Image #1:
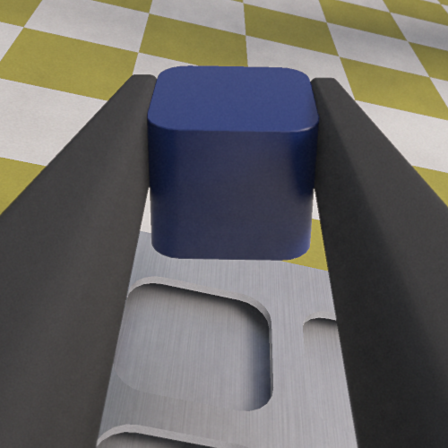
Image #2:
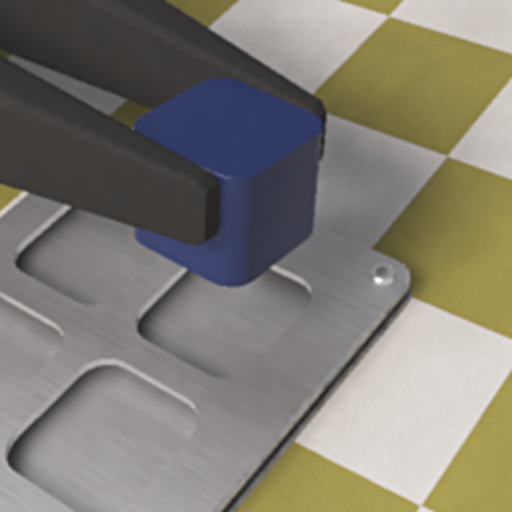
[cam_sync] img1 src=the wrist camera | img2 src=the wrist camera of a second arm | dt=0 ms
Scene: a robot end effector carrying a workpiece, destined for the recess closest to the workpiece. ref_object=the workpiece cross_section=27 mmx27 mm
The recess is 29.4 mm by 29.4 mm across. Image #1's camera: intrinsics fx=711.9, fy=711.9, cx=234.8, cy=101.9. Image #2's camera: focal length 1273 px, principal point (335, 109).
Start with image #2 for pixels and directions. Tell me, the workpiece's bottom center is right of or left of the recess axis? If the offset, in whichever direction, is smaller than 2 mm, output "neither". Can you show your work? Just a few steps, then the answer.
Bottom at (224, 230), recess at (223, 307)
Gap along the axis ≈ 25.4 mm
Pushed straight in, it lands at (243, 318)
Its miss has a component of 16.8 px right
Scale that way ≈ 4.99 px/mm
Offset = 16.8 / 4.99 = 3.4 mm
Answer: Right
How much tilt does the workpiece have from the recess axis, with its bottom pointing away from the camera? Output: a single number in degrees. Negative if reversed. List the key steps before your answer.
If it were straight, the workpiece would be seen about 46° from end-on
It's seen about 53° from end-on
Its tail end leans 53 - 46 = 7° away from the camera, so its bottom points toward the camera
Answer: -7
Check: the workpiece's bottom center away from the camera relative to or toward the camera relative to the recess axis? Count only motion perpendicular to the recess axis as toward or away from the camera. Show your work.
Image #2: bottom at (224, 230), recess at (223, 307)
Image #1: bottom at (231, 215), recess at (197, 337)
Let g be the gap along the axis, d the offset away from image #2's camera, and s the offset to the right in image #2
s ≈ 3.4 mm
In image #2 it looks 14.0 mm out along the axis: 0.67 g + 0.74 d - 0.01 s = 14.0
In image #1 it looks 21.8 mm out along the axis: 0.72 g - 0.59 d + 0.38 s = 21.8
Solving: g = 25.3 mm, d = -3.9 mm
Answer: Toward
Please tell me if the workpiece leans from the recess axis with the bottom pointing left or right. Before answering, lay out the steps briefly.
Bottom at (224, 230)
20 mm back along its center line: (228, 141)
If it were straight, that would be at (207, 152)
The difference has a component of 22.6 px right
At about 5.61 px/mm, that's 22.6 / 5.61 = 4.0 mm
Its tail end leans asin(4.0 / 20) = 12° that way, so its bottom points left
Answer: Left
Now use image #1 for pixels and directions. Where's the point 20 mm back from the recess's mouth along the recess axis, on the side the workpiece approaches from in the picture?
(222, 256)
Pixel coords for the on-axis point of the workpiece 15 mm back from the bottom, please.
(232, 140)
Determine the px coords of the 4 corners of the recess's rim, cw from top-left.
(133, 270), (270, 299), (274, 417), (106, 384)
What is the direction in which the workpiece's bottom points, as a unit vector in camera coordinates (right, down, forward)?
[-0.02, 0.92, 0.40]
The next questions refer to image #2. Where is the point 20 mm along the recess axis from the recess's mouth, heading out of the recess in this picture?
(208, 239)
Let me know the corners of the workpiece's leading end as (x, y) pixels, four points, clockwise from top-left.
(121, 235), (214, 173), (324, 226), (235, 295)
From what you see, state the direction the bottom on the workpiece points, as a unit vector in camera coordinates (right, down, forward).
[-0.08, 0.85, 0.52]
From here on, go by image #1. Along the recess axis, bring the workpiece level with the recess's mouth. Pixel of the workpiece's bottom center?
(200, 317)
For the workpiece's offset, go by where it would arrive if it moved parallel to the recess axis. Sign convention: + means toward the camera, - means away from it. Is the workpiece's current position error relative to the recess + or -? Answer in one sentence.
The error is -.
